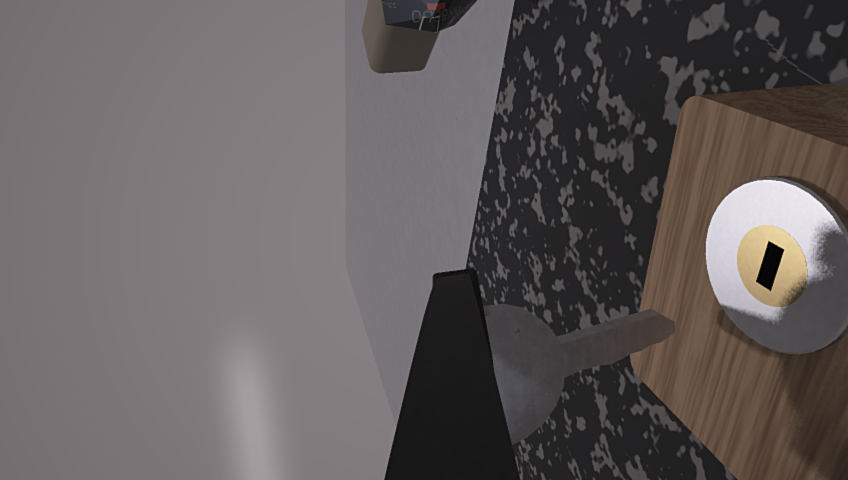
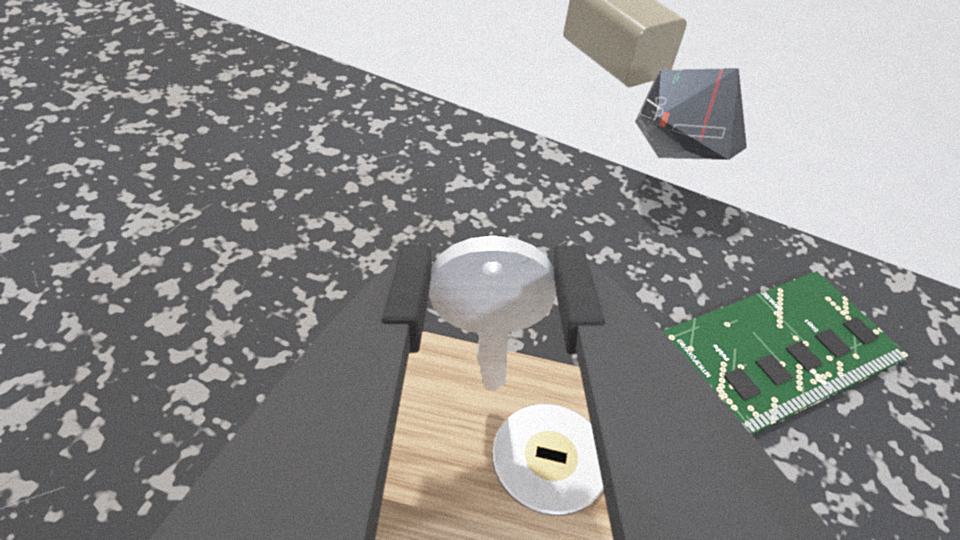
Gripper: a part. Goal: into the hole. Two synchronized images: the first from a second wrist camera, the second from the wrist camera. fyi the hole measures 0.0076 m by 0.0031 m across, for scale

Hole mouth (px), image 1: [769, 266]
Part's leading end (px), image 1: [670, 324]
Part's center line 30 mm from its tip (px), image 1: [522, 369]
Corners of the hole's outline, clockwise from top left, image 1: [768, 240], [784, 249], [771, 291], [756, 281]
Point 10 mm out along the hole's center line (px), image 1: [718, 276]
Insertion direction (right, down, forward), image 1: [0.95, -0.14, 0.28]
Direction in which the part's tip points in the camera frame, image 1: [0.94, -0.23, 0.24]
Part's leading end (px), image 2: [491, 385]
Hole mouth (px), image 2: [551, 455]
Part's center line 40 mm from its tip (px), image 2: [492, 274]
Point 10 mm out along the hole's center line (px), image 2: [558, 434]
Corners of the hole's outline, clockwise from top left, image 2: [536, 445], [567, 452], [566, 464], [534, 457]
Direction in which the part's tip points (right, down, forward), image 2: [0.00, 0.69, 0.72]
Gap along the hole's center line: 5.9 mm
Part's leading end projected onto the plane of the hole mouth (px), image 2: [488, 398]
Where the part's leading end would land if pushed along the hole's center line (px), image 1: [696, 318]
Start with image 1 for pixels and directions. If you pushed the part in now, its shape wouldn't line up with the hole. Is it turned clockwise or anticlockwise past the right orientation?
It's turned anticlockwise past it.
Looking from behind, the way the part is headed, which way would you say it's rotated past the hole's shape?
Counterclockwise.
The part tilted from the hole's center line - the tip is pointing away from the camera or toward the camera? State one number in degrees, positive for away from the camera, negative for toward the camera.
-3
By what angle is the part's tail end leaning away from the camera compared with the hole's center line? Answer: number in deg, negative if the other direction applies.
3
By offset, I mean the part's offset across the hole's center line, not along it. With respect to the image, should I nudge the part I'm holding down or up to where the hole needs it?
up
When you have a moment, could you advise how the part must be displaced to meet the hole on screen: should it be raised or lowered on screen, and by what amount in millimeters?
Raised, 6.1 mm
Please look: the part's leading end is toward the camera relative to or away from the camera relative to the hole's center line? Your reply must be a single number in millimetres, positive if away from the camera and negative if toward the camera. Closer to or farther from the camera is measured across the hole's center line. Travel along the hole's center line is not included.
20.0
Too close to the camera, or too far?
Too far.
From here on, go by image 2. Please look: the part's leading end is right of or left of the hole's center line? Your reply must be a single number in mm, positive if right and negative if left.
-18.3
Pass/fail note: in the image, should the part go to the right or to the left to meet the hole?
To the right
